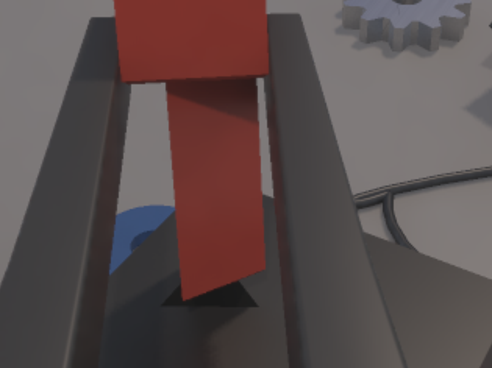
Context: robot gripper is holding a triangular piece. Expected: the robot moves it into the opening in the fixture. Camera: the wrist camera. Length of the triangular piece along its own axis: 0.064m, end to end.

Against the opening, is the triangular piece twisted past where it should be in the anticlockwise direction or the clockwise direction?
anticlockwise
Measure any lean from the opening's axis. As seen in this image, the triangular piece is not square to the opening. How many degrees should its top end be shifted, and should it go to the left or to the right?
2 degrees, to the right
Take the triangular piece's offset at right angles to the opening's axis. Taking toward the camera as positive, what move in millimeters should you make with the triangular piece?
-1.9 mm
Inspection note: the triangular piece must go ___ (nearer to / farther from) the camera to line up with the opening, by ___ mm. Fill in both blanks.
Farther from, 1.9 mm
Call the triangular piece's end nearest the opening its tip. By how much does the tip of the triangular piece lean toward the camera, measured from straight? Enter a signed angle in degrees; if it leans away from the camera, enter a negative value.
10°
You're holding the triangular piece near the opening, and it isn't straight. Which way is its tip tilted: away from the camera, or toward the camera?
toward
